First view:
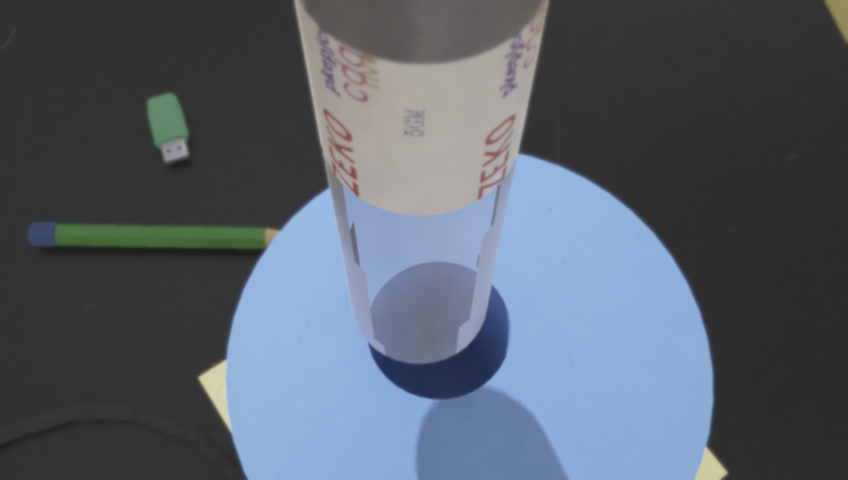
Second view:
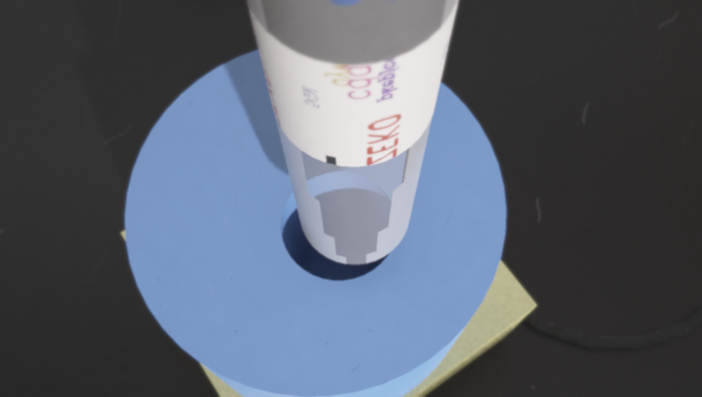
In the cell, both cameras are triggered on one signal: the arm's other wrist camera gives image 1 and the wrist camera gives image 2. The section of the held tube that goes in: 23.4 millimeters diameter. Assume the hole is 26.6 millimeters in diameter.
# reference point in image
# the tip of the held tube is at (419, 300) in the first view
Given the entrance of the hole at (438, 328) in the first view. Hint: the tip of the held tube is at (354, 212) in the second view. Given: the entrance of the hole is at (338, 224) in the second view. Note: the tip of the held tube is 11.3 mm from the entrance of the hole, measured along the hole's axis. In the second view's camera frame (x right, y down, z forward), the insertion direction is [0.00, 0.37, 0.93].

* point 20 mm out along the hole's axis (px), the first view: (441, 289)
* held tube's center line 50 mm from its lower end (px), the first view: (420, 144)
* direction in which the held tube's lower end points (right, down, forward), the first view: [-0.01, 0.44, 0.90]
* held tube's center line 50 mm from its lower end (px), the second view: (353, 103)
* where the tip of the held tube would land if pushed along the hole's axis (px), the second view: (354, 229)
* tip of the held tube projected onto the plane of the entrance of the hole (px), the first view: (419, 321)
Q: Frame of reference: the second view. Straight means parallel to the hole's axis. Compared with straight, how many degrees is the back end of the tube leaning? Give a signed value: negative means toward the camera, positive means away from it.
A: -1.8°
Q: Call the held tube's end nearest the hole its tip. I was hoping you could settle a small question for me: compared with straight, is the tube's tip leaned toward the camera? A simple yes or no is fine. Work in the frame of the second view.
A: No
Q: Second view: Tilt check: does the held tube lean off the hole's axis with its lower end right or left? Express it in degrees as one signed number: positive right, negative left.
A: 0.3
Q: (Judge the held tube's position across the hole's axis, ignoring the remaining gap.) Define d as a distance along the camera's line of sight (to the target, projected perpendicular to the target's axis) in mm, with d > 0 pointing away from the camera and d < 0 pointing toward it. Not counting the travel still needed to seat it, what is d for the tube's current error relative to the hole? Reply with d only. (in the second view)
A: -1.4
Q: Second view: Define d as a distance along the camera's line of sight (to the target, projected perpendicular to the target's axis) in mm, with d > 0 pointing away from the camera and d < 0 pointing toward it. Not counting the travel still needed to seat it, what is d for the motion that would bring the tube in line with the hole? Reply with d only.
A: 1.4
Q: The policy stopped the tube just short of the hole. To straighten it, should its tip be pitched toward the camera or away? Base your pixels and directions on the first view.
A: Its tip should be pitched away from the camera.
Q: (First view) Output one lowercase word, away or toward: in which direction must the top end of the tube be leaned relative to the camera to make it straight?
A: toward
